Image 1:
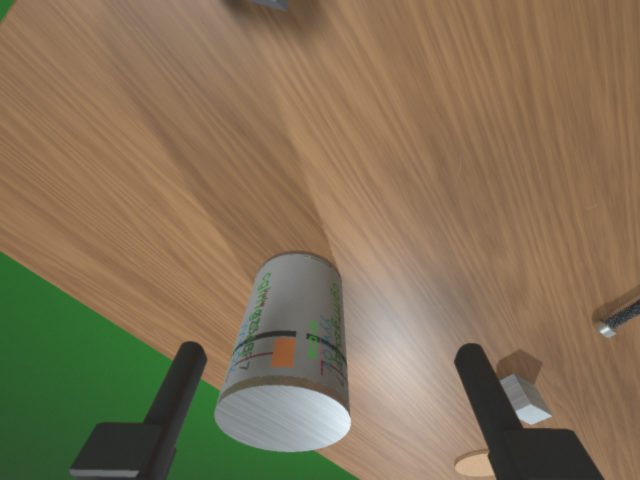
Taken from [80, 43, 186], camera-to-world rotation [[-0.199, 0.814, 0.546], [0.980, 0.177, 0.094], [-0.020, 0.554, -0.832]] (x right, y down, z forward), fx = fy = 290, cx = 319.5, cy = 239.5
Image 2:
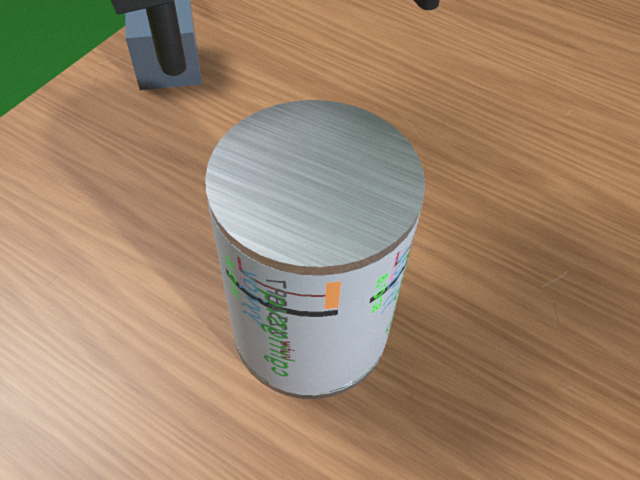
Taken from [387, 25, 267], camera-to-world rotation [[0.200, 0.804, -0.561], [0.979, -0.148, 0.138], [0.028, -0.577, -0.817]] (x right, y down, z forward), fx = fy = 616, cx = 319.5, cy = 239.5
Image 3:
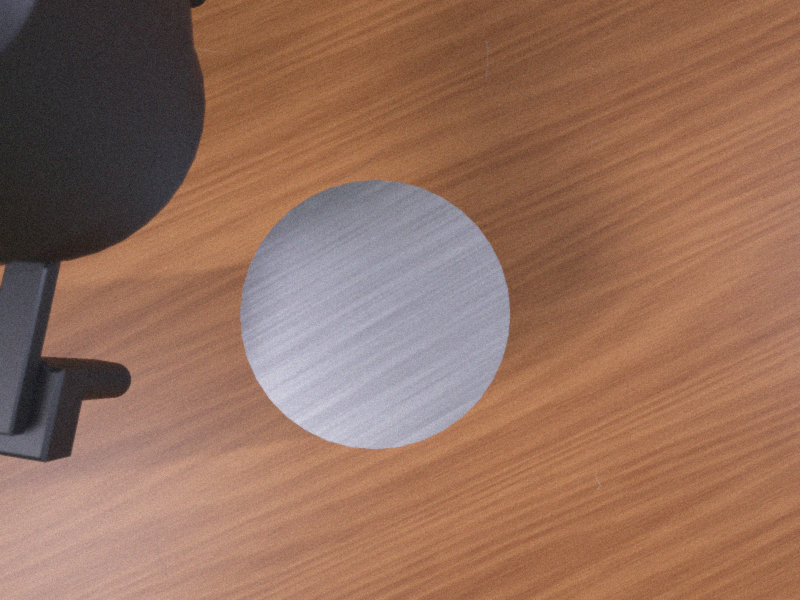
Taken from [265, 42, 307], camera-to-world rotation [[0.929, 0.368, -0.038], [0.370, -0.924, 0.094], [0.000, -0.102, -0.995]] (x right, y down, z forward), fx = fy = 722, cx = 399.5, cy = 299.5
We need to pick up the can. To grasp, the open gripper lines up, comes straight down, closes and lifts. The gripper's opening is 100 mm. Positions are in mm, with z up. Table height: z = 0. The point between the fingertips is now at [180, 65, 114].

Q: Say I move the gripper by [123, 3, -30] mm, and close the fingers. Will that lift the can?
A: No.

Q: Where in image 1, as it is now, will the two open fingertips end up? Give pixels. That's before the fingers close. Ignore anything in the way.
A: [227, 418] and [366, 420]

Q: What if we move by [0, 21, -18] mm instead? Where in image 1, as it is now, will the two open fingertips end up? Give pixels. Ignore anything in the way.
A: [266, 323] and [484, 324]

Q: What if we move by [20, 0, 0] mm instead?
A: [206, 378] and [434, 381]

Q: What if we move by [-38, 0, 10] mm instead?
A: [192, 306] and [526, 307]

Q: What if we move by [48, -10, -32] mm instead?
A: [209, 351] and [380, 352]
